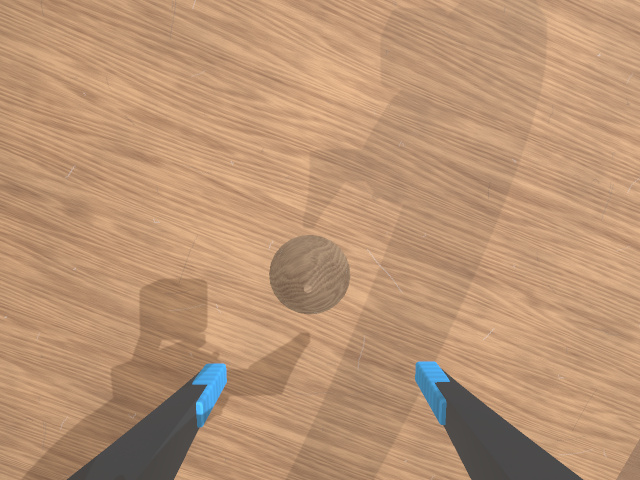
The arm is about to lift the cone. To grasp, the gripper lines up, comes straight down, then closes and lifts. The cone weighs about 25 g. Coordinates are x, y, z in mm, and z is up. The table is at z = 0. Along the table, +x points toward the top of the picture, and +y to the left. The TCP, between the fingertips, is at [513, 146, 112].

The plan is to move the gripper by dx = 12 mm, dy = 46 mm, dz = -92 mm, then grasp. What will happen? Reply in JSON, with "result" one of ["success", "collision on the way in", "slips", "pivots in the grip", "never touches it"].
{"result": "collision on the way in"}

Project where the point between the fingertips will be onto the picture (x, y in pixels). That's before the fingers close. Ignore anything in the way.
[256, 278]
